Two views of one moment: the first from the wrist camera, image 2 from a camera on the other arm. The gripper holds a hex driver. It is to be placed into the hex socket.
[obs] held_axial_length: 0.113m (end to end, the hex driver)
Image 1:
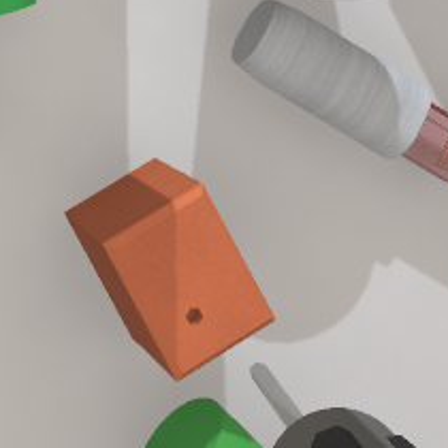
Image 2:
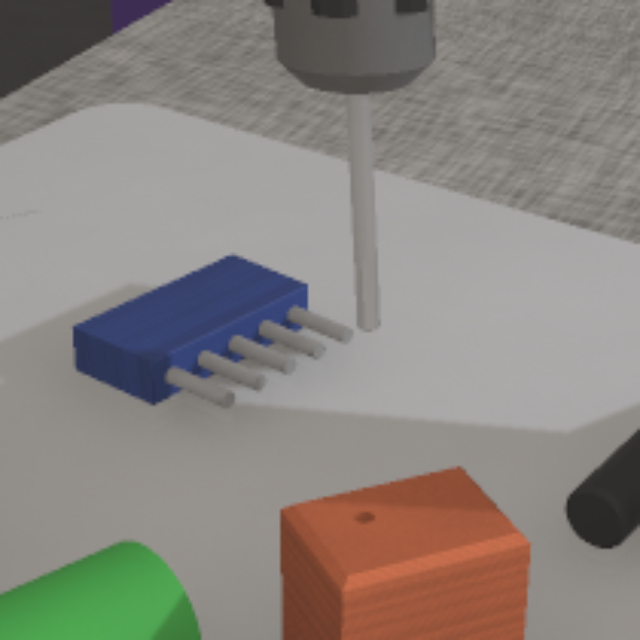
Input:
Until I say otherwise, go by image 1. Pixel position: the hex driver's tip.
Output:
[258, 370]
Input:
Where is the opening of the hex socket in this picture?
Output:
[194, 316]
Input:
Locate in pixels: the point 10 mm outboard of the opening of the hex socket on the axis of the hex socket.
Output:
[215, 333]
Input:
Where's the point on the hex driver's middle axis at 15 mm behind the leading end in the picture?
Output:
[287, 411]
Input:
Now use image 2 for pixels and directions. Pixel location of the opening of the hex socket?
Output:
[364, 517]
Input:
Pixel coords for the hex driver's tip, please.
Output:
[369, 328]
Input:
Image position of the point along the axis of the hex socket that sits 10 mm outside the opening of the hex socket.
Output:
[365, 457]
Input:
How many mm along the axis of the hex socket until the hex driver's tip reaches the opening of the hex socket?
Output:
29.7 mm
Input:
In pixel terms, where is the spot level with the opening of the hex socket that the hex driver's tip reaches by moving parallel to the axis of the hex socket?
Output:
[366, 514]
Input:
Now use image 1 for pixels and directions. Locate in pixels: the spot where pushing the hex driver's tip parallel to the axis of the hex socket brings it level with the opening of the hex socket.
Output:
[190, 315]
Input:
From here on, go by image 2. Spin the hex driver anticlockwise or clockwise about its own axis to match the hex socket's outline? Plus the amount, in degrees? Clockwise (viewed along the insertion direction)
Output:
Can't tell exactly from this view: probably between 5° anticlockwise and 36° anticlockwise. I'd look again from closer, or from another side.
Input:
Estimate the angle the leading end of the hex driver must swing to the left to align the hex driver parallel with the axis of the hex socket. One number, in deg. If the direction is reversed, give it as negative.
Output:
3
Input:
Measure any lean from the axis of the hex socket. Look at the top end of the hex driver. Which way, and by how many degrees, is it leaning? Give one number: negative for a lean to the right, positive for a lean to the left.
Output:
+3°
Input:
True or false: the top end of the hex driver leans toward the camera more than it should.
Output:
False
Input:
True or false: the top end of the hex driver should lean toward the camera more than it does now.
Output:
True
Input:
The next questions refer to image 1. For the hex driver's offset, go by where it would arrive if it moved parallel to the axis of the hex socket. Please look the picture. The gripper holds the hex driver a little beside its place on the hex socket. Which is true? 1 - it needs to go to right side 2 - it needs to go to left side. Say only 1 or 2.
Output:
1
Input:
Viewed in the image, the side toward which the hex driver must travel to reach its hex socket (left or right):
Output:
Right
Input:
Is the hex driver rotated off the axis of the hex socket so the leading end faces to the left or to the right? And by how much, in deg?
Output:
right, 7°
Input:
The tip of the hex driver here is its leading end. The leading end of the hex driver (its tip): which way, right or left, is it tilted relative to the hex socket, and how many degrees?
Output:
Right, 7°
